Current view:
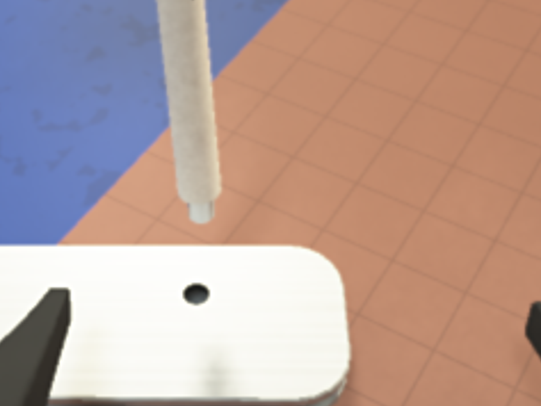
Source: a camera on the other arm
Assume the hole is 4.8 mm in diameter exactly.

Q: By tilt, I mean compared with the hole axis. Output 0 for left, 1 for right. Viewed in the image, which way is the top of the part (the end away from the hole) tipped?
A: 0
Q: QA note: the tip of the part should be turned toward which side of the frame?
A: Left
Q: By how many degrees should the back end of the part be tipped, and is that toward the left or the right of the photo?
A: 3°, toward the right.
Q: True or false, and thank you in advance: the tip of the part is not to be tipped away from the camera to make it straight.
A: False
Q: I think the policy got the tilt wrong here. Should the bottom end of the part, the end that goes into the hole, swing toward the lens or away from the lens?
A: away
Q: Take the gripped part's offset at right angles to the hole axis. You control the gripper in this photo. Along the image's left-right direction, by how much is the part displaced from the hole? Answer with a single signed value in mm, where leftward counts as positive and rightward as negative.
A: -1 mm
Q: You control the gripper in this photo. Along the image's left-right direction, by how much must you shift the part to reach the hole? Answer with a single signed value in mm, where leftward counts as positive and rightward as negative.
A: +1 mm
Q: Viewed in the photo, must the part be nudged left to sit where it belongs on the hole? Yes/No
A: Yes
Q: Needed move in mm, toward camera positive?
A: 6 mm
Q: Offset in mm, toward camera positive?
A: -6 mm
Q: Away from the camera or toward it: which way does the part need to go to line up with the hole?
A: toward
